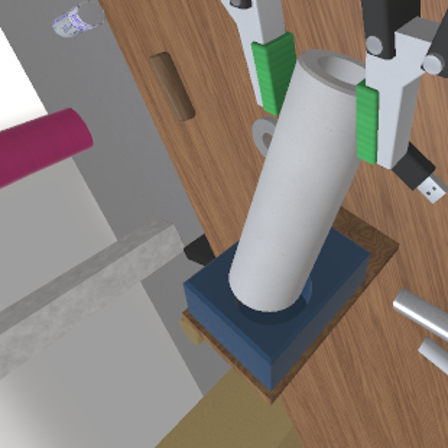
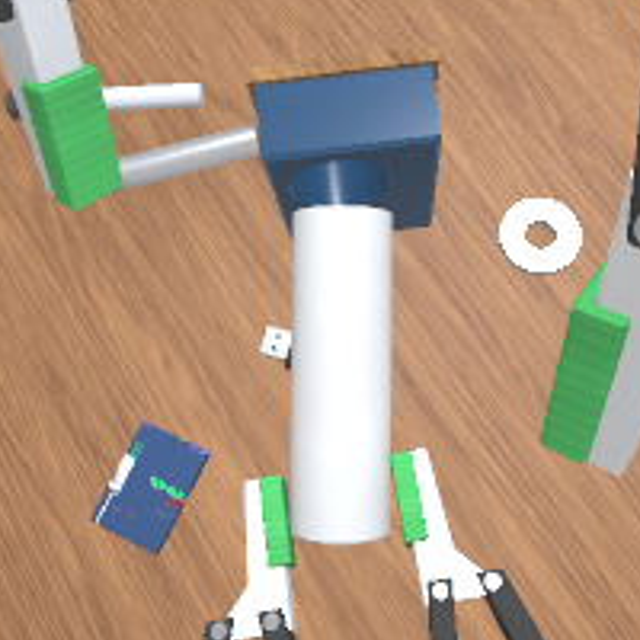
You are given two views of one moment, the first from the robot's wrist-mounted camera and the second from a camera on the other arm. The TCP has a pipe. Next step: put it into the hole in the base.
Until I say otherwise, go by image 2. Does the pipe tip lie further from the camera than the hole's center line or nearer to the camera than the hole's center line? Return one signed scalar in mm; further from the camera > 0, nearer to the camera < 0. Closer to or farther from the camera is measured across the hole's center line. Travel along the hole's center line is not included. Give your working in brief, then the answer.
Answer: Image 2: tip at [342, 214], hole at [339, 185]
Image 1: tip at [267, 278], hole at [274, 287]
Let g be the gap along the axis, d the offset away from image 2's camera, and s the offset to the right in image 2
s ≈ -0.2 mm
In image 2 it looks 9.3 mm out along the axis: 0.9 g + 0.44 d = 9.3
In image 1 it looks -3.0 mm across the axis (right is positive): 0.72 d - 0.69 s = -3.0
Solving: g = 12.5 mm, d = -4.4 mm
=> -4.4

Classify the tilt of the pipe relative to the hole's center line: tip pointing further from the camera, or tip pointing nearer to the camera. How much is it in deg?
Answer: nearer, 14°

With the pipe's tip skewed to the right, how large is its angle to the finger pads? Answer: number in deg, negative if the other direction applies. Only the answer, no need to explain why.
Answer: 11

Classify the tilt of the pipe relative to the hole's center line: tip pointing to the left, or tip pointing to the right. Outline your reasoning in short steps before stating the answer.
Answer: Tip at [342, 214]
50 mm back along its center line: [341, 369]
If it were straight, that would be at [358, 365]
The difference has a component of 18.0 px to the left
At about 3.21 px/mm, that's 18.0 / 3.21 = 5.6 mm
Its rear end leans asin(5.6 / 50) = 6° that way, so its tip points to the right
=> right

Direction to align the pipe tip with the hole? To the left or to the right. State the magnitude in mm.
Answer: right, 0.2 mm
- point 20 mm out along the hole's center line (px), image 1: [274, 261]
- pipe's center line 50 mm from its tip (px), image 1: [300, 191]
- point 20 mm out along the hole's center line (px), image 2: [345, 241]
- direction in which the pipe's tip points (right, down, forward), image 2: [0.01, -1.00, 0.07]
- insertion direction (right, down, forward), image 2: [-0.10, -0.95, 0.30]
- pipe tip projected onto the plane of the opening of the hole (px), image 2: [338, 180]
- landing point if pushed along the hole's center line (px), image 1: [267, 294]
